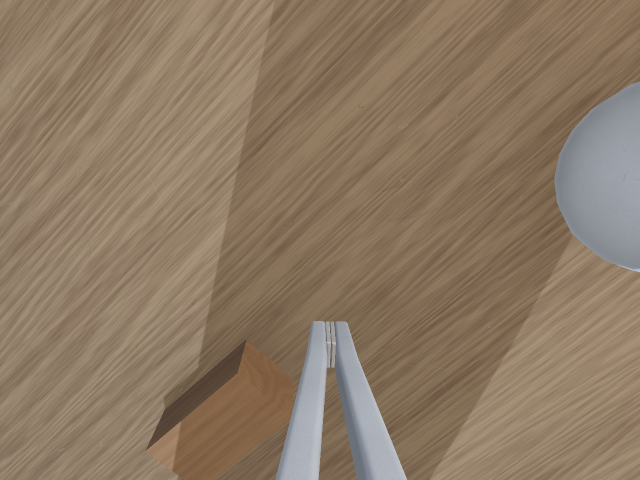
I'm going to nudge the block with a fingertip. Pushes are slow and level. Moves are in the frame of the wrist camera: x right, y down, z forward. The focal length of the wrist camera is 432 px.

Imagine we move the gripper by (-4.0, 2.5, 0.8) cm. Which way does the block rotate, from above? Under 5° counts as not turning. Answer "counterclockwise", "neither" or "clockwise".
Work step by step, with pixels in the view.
The push goes from (329, 333) to (239, 385).
In the view, it goes mostly left.
The center of mass is at (223, 413).
The push's line passes above the center of mass.
Pushing left, above the center of mass, turns it counterclockwise.
Answer: counterclockwise
